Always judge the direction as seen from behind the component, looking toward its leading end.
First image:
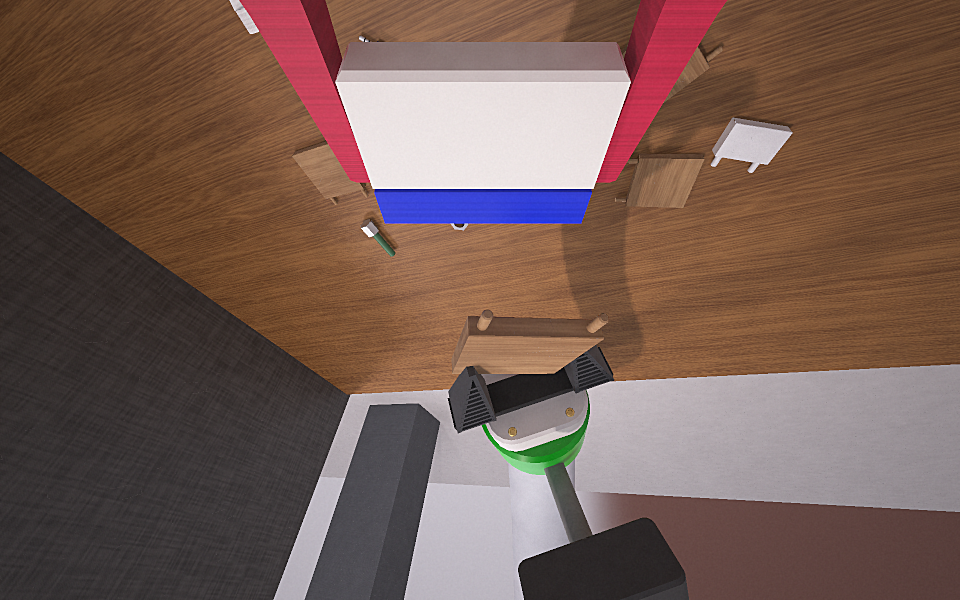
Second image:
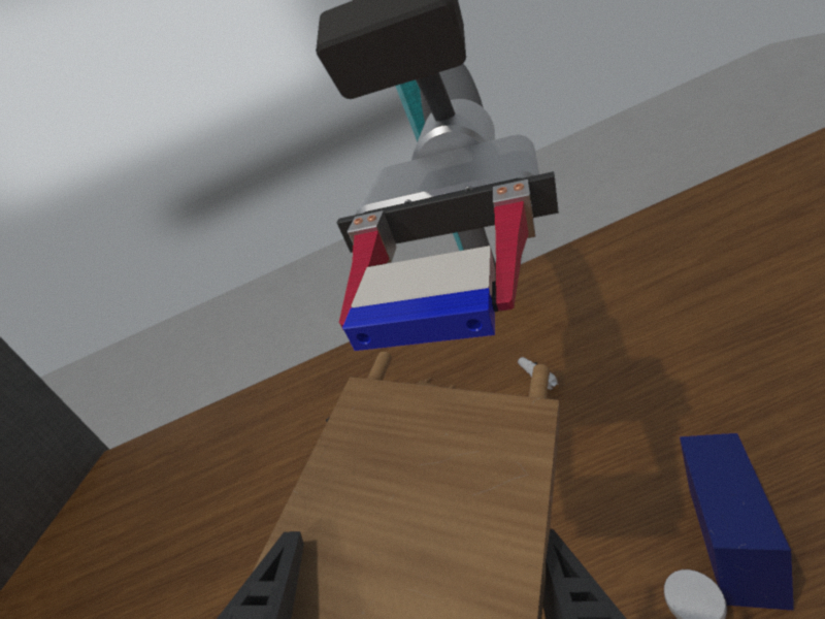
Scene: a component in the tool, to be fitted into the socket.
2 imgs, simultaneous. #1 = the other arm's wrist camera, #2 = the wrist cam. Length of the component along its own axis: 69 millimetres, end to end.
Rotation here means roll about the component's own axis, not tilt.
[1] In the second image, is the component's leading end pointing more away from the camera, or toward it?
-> away
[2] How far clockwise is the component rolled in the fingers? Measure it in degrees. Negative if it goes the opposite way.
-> -15
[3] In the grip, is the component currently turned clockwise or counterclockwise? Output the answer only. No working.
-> counterclockwise
